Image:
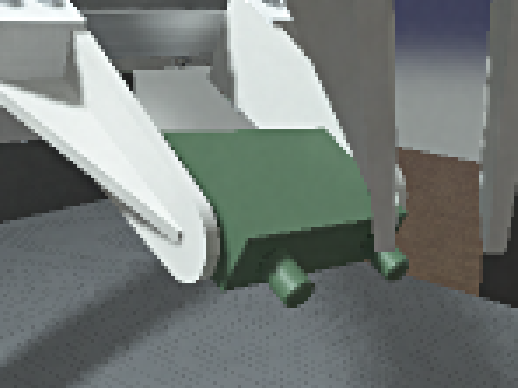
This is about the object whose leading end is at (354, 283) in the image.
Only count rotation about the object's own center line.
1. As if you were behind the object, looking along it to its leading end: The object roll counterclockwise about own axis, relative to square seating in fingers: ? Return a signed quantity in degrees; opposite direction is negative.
7.3
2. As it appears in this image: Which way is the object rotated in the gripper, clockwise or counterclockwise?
clockwise
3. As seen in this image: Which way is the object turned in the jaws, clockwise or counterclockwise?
clockwise
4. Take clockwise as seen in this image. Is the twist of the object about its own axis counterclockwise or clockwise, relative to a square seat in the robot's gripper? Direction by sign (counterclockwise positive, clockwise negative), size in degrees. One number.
-7.3
